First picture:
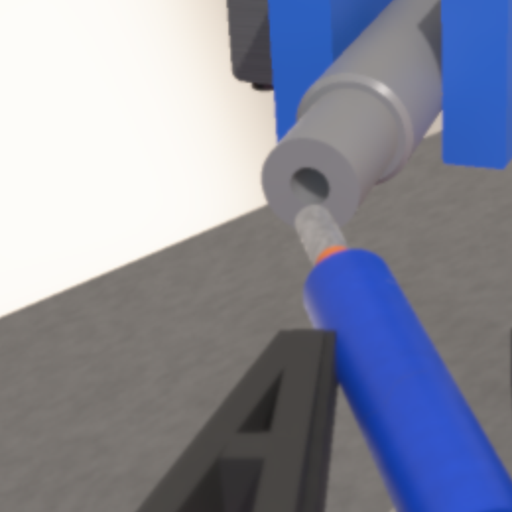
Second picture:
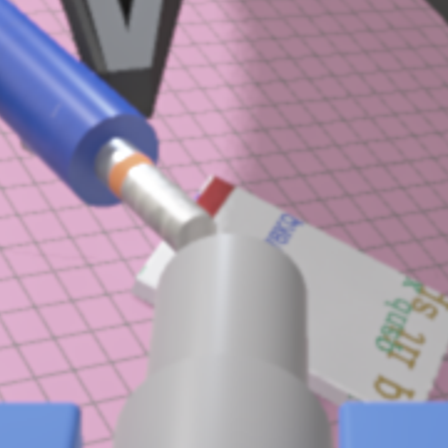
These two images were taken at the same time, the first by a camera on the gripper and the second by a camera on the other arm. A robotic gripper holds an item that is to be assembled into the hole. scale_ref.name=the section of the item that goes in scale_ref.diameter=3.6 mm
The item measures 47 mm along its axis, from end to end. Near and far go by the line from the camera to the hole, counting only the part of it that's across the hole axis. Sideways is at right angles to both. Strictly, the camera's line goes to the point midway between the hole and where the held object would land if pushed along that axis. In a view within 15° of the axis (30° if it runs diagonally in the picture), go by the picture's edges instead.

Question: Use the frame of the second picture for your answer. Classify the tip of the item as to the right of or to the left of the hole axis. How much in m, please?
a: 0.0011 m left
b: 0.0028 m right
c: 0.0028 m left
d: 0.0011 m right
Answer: c
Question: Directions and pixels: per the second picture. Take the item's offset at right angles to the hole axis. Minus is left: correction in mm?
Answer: 2.8 mm
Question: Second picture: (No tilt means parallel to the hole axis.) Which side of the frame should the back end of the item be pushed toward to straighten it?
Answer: Right
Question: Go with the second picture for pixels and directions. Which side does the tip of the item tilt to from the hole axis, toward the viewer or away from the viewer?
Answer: toward
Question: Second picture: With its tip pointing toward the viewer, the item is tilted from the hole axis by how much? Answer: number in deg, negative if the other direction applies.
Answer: 5
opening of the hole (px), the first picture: [309, 186]
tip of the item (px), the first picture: [313, 221]
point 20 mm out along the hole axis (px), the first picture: [232, 283]
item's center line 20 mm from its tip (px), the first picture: [370, 333]
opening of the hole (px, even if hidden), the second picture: [231, 298]
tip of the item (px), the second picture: [196, 237]
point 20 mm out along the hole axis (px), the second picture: [240, 141]
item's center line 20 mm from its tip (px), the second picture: [74, 122]
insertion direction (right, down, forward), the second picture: [0.00, 0.35, -0.94]
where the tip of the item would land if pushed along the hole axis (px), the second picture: [190, 298]
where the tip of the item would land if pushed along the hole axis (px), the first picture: [336, 189]
